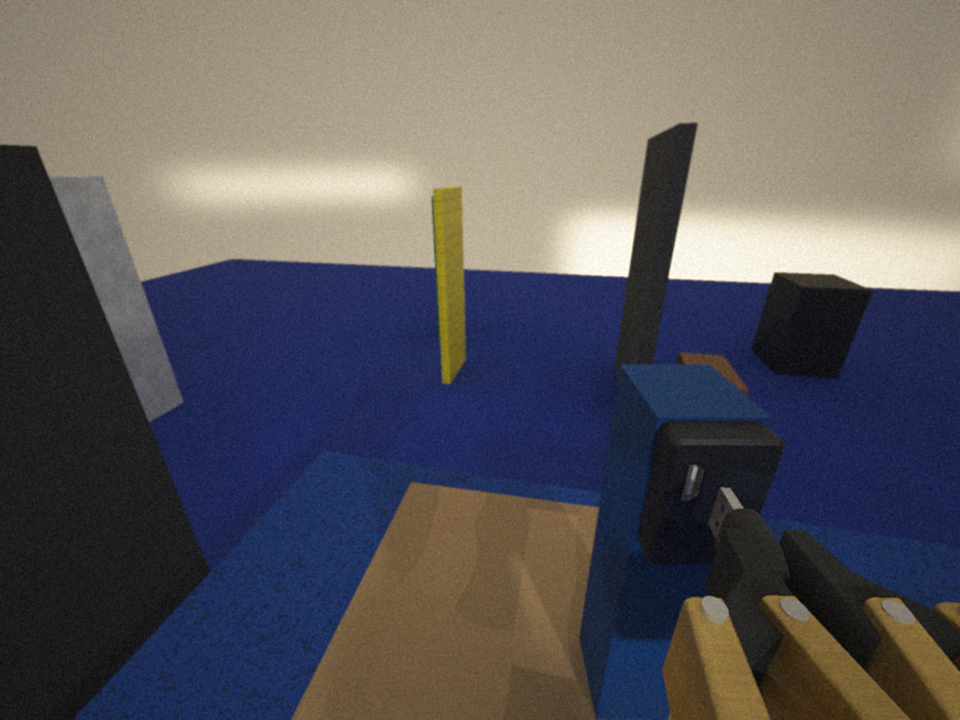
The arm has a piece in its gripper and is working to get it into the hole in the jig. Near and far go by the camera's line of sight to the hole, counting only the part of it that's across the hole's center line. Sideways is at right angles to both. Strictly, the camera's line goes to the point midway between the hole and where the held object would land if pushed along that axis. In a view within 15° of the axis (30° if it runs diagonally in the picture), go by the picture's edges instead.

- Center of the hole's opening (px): (693, 482)
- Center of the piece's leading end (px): (721, 505)
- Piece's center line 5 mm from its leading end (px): (729, 518)
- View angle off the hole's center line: 47.5°
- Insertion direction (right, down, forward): [0.01, -0.42, 0.91]
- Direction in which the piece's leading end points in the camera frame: [0.09, -0.43, 0.90]
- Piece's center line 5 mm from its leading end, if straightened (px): (730, 518)
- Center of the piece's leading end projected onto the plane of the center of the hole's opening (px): (703, 480)

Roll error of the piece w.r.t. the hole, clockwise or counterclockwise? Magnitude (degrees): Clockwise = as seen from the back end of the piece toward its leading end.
Clockwise, 1.1°

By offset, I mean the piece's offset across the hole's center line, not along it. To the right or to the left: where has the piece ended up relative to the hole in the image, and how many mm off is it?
To the right, 3.1 mm
